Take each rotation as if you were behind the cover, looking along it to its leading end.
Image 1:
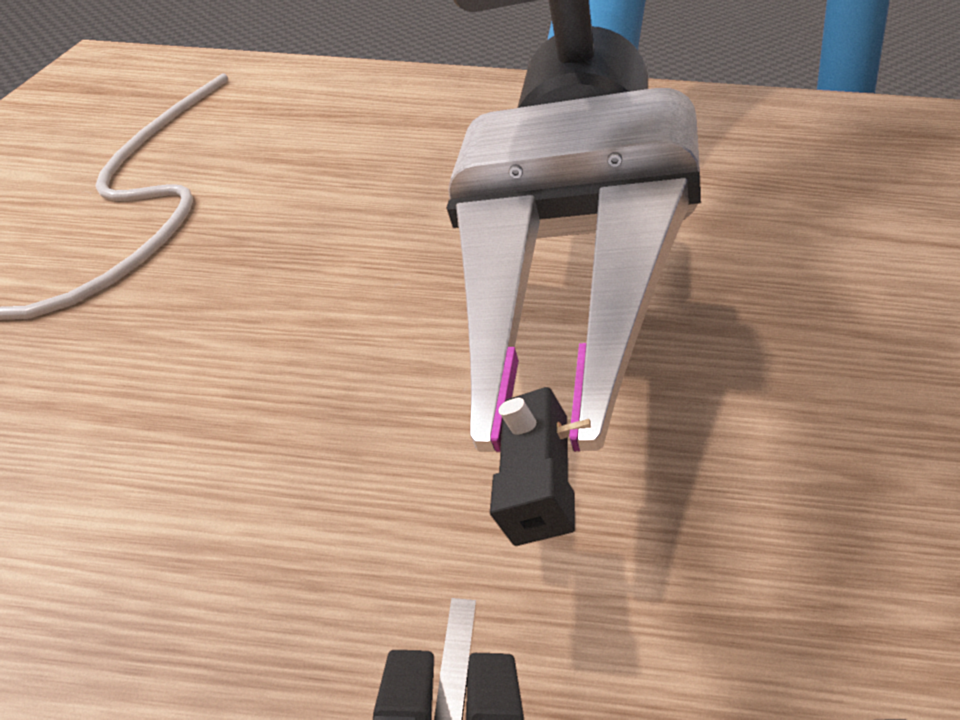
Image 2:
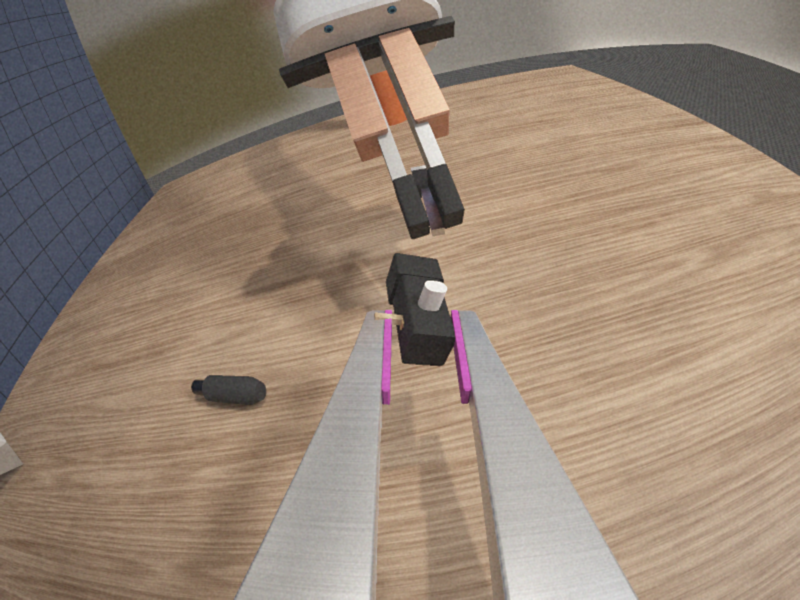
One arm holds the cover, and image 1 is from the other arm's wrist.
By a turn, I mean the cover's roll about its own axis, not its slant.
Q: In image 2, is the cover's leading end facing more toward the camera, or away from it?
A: away
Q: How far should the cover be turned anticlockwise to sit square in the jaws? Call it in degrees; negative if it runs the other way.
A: +15
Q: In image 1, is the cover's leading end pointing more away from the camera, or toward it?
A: toward
